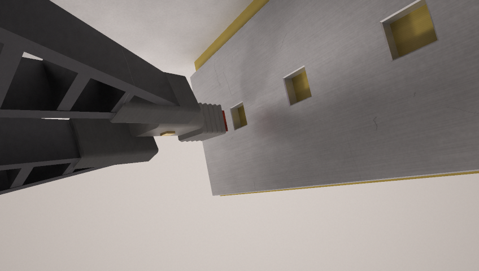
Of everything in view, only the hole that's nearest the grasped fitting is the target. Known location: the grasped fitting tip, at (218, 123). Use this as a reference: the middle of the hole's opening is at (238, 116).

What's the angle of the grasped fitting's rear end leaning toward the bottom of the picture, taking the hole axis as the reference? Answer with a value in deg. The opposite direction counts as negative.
-4.4
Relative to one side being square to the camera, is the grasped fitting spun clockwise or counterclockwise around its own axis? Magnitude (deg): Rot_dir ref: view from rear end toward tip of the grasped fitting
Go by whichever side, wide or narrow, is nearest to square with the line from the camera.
Counterclockwise, 15.8°
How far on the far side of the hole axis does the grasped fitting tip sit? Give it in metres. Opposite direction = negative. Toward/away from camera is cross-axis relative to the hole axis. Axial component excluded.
-0.0012
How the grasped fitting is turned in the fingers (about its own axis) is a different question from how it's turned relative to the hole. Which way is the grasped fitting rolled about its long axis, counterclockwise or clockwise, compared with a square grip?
Clockwise
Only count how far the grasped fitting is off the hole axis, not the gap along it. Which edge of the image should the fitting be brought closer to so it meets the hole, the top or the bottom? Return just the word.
top
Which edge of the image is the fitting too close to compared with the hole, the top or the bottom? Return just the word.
bottom
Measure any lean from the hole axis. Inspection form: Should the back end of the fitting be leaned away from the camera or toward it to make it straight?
The back end should be leaned 18.8° away from the camera.
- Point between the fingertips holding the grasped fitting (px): (165, 121)
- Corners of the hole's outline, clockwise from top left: (230, 108), (242, 101), (246, 124), (234, 129)
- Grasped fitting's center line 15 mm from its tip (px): (197, 122)
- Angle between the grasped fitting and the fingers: 0.0°
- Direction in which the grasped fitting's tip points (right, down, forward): [0.60, -0.02, 0.80]
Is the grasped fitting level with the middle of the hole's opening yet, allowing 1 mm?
No
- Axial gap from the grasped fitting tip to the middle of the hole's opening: 0.0130 m
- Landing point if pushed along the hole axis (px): (240, 121)
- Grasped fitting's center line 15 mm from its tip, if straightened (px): (191, 125)
